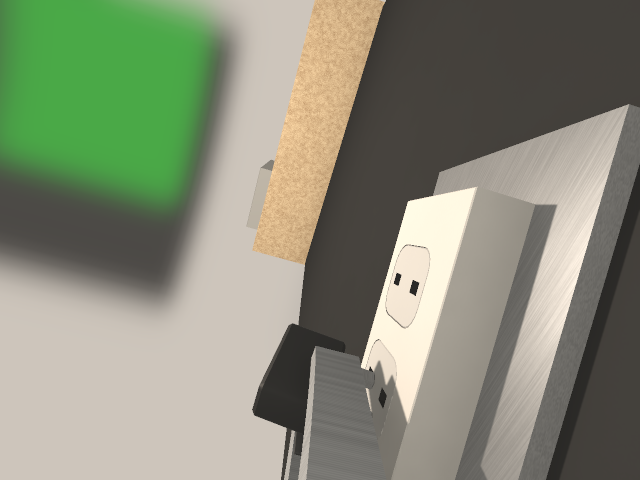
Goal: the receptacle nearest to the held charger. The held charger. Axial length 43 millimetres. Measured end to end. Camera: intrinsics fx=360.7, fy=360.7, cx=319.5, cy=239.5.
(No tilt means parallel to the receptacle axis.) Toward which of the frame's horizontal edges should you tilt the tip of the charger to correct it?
Toward the top edge
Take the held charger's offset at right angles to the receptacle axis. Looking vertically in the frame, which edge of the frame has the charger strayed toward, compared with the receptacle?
The bottom edge
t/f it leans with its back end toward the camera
false
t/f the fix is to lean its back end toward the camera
true
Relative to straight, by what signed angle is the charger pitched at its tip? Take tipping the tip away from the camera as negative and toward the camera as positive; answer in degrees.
+7.4°
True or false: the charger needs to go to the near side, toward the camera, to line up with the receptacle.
False
